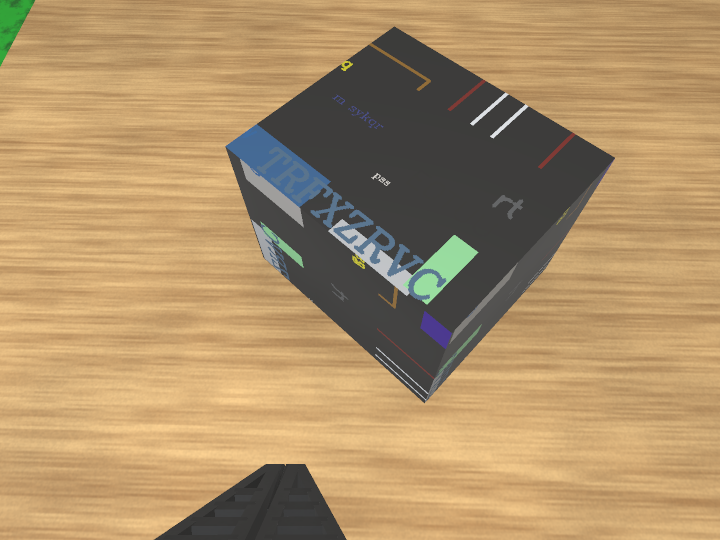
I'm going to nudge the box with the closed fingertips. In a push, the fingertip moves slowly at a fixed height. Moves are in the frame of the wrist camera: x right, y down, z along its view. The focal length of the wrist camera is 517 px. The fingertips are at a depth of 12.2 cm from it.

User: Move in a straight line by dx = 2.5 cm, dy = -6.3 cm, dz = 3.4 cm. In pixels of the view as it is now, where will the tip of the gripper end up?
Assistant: [383, 240]

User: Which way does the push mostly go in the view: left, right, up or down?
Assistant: up

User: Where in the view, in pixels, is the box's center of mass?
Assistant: [409, 216]

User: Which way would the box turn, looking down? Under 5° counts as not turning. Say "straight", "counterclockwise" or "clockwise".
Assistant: clockwise

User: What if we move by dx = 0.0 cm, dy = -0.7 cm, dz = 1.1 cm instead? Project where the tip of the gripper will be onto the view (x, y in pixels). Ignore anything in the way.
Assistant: [292, 453]

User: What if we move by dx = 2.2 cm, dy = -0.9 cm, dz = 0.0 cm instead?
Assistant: [377, 460]

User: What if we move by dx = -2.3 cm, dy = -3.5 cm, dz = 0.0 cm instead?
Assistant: [190, 351]

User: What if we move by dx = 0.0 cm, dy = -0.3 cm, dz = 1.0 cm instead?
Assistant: [291, 468]

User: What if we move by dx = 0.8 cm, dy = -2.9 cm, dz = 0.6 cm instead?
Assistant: [322, 370]

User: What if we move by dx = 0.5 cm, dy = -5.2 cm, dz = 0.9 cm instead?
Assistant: [310, 279]
